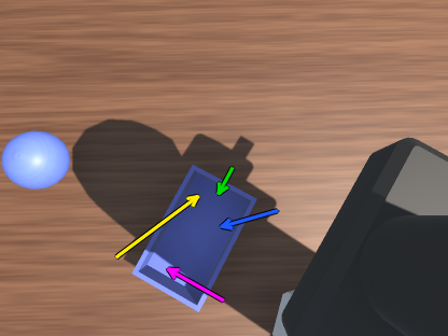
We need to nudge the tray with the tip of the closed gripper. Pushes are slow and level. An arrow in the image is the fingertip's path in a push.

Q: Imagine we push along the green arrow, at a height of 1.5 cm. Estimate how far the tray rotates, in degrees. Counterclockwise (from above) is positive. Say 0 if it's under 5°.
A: 0
